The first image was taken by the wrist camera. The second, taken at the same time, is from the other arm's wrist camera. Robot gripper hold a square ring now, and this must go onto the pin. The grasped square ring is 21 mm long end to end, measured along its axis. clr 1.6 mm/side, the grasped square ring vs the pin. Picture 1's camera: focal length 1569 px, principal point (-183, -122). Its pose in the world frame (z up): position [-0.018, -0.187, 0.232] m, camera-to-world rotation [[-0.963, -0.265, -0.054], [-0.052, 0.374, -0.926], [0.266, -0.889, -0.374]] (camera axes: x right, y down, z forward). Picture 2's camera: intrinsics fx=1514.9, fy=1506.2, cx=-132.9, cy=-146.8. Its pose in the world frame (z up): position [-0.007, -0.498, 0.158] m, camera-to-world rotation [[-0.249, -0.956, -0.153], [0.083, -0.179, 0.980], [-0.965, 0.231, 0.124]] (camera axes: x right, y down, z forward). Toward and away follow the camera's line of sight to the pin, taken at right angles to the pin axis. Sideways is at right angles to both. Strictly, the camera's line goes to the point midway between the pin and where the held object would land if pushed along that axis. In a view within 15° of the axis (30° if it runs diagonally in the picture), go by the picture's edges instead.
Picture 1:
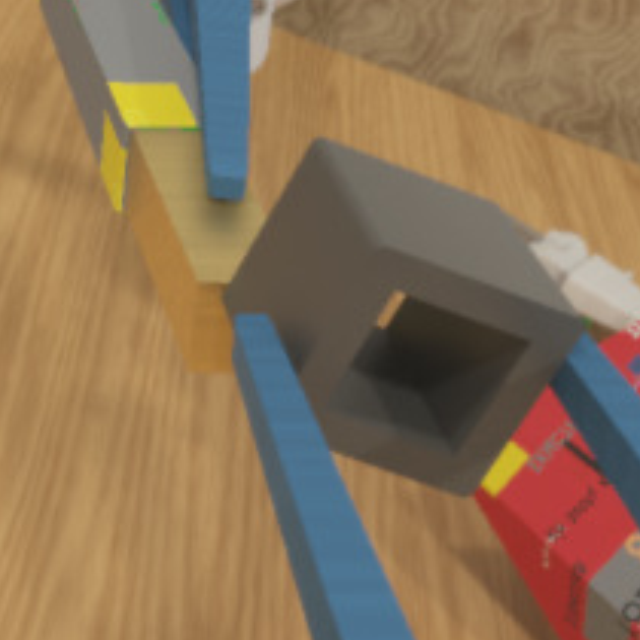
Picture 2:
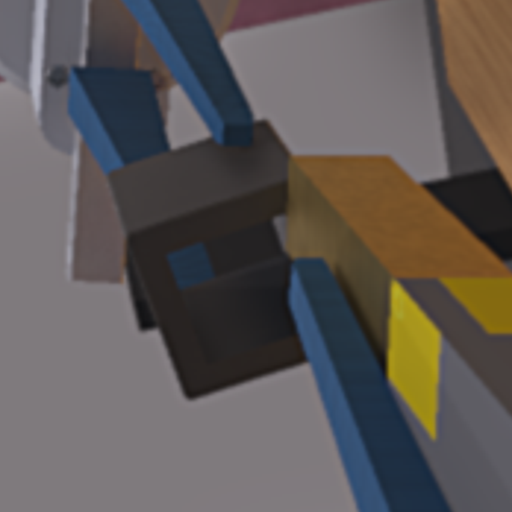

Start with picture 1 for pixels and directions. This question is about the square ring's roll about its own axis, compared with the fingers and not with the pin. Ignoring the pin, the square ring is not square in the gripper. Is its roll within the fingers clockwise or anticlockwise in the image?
Clockwise
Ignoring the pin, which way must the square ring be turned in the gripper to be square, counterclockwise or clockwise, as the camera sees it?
It must be turned counterclockwise in the gripper.
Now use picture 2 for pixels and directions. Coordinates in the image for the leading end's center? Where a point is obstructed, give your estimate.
(246, 290)
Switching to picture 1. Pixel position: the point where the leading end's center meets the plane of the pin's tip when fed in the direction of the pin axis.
(356, 250)
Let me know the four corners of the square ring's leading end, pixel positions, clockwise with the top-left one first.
(315, 132), (503, 204), (398, 367), (216, 301)
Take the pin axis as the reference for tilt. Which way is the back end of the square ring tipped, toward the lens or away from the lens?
Away from the lens
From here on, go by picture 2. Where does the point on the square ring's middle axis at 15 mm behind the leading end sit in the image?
(222, 239)
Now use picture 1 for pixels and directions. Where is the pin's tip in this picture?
(245, 328)
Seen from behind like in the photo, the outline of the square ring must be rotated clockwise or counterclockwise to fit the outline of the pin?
counterclockwise
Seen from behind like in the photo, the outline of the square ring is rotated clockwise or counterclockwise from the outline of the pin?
clockwise
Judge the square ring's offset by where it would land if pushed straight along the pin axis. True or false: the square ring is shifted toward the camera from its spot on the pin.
True
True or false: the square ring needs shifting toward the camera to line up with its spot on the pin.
False
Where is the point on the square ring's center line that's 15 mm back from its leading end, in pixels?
(405, 339)
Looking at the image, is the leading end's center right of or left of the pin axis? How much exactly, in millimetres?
14 mm right
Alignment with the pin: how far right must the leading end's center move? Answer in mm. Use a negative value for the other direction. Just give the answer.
-14
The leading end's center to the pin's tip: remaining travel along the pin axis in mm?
1 mm
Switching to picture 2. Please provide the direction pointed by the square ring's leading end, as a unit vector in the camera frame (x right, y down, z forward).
[-0.05, 0.14, -0.99]
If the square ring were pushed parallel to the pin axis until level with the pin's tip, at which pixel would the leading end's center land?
(247, 292)
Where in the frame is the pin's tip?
(336, 202)
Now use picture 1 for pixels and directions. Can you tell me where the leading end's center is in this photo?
(358, 253)
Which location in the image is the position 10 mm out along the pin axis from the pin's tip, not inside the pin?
(270, 383)
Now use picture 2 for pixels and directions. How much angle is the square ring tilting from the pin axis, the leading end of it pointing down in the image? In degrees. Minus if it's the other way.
1
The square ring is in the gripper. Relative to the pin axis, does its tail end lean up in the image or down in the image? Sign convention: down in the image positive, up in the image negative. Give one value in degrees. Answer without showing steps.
-1
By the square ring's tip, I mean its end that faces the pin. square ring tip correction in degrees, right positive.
3
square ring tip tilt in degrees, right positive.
-3
